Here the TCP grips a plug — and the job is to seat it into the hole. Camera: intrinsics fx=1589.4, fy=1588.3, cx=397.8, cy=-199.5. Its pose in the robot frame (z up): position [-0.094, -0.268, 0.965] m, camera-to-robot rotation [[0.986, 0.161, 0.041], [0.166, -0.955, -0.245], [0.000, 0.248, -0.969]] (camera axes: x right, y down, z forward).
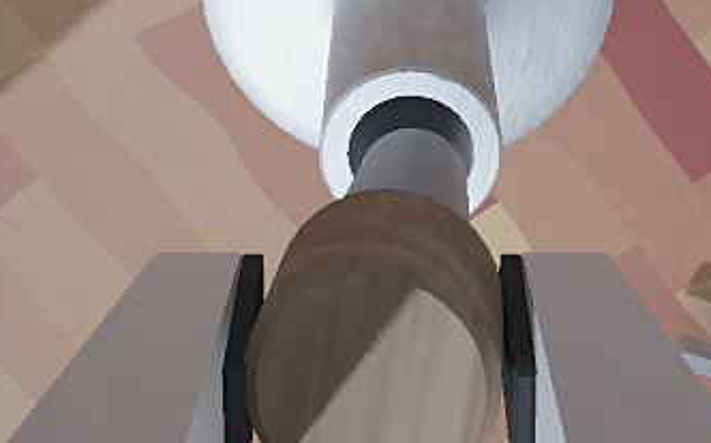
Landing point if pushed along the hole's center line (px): [411, 126]
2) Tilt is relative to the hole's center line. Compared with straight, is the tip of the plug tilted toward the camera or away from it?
The tip is tilted 11° away from the camera.
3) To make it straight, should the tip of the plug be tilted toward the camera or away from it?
The tip should be tilted 11° toward the camera.
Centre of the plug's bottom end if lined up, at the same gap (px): [411, 210]
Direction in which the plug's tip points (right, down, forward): [0.07, -0.07, 1.00]
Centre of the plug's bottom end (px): [412, 182]
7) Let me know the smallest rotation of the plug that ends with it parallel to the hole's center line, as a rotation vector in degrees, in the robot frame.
[10, 6, 0]
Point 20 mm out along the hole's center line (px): [412, 260]
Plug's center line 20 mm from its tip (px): [397, 259]
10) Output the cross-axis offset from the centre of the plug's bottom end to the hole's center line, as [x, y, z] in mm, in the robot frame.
[0.4, -2.9, 0.0]
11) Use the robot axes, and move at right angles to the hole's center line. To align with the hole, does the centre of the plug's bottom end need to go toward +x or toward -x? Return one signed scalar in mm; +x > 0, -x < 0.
0.4
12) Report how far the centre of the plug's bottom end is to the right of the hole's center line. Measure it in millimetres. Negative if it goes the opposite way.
0.1
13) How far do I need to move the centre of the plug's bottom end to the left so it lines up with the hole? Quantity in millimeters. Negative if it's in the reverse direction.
0.1
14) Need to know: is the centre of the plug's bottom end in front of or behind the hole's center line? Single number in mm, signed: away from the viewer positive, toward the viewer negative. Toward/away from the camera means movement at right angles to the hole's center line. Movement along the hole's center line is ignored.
-2.9
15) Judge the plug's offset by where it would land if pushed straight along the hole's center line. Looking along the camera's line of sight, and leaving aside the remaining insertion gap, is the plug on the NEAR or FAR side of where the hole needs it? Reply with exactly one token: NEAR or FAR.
NEAR
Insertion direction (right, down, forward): [0.00, -0.25, 0.97]
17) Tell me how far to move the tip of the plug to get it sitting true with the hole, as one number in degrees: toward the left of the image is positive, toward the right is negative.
4°
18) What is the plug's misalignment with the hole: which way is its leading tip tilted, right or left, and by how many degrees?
Right, 4 degrees
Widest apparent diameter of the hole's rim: 127 px
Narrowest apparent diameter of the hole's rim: 115 px
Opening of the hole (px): [410, 153]
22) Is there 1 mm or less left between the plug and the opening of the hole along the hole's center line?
No
